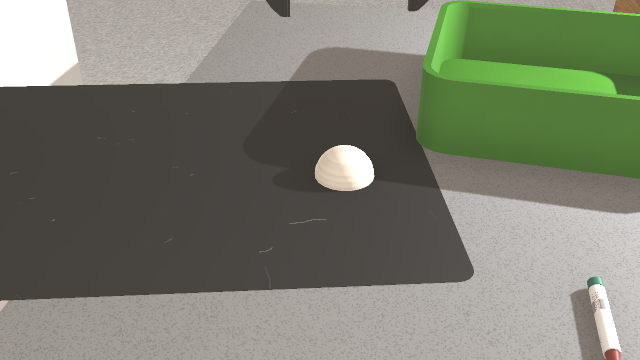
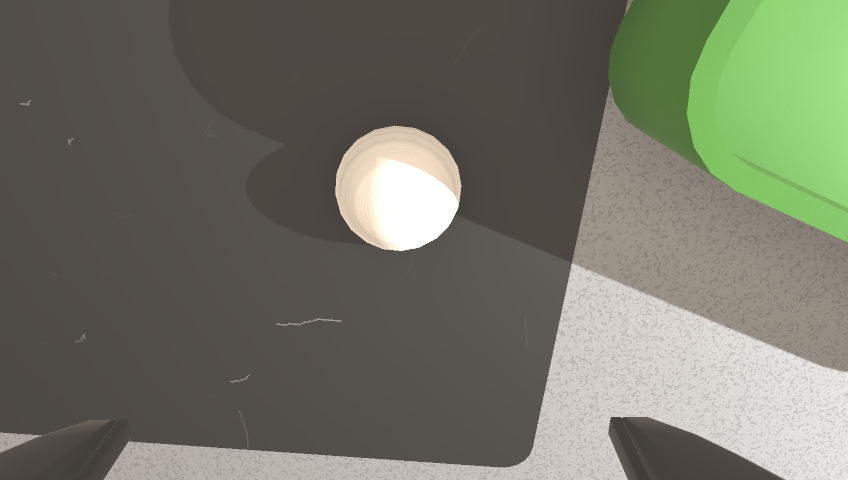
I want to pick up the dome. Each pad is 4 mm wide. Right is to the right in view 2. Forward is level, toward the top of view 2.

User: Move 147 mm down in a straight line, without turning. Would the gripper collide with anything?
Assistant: Yes.
